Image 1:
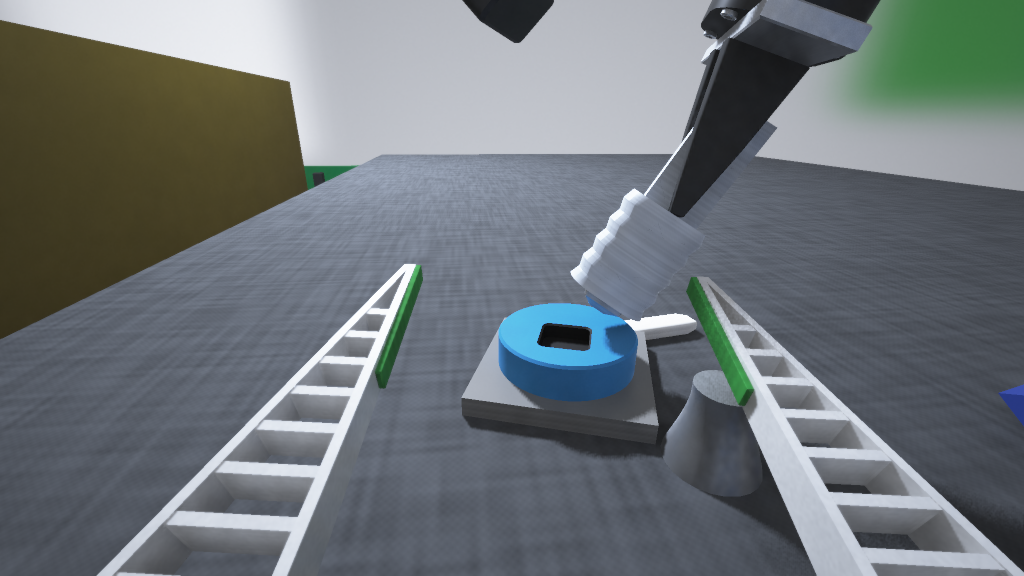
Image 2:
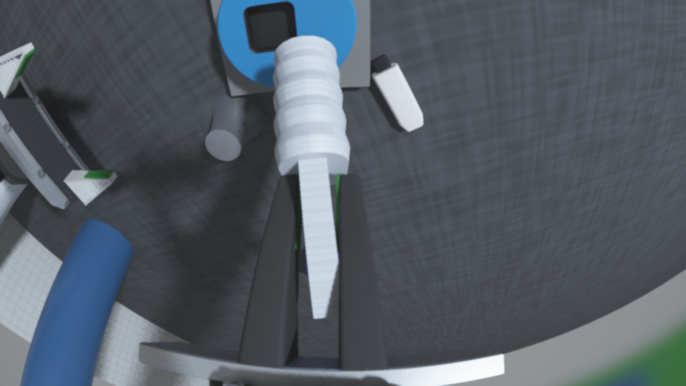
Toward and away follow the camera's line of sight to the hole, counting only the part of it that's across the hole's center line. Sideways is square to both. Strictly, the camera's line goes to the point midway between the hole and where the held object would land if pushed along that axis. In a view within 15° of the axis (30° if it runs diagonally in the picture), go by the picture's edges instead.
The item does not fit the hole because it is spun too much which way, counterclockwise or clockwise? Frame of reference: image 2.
clockwise
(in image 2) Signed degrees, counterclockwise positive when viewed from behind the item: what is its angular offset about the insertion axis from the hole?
-2.2
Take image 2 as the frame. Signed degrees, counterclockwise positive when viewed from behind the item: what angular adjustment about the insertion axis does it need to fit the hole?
+2.2
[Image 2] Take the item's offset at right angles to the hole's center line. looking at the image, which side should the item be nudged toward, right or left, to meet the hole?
left
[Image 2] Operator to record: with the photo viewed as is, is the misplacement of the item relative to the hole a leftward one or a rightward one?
Rightward
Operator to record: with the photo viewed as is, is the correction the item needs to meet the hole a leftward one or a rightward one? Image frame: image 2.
Leftward
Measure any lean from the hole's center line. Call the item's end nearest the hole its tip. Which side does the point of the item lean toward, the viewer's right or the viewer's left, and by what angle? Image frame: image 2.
The viewer's left, 22.8°
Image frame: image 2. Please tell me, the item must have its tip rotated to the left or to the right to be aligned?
To the right.
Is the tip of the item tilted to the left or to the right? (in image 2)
The tip is tilted to the left.
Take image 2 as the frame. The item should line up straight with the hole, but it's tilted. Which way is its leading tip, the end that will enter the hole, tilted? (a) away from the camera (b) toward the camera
b
